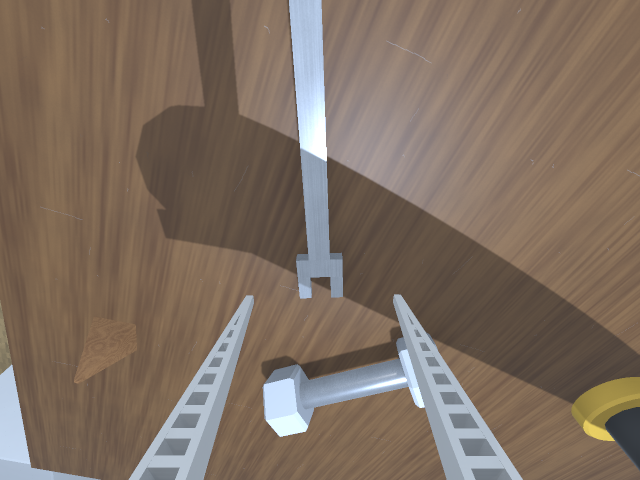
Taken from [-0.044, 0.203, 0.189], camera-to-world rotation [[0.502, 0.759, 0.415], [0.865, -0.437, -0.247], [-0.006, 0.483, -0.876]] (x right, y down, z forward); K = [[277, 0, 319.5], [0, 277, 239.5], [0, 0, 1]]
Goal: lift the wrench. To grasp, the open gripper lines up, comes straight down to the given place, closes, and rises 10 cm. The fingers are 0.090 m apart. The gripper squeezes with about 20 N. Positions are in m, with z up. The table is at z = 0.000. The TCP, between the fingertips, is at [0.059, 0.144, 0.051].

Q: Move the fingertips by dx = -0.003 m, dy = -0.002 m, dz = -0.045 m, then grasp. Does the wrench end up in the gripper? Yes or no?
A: Yes

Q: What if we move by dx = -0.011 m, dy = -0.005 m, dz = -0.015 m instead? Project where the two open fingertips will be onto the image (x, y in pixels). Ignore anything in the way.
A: [242, 275] and [374, 274]

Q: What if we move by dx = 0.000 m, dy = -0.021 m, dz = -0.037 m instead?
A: [242, 277] and [357, 276]

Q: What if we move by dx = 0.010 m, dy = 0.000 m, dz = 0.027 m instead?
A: [254, 341] and [410, 341]
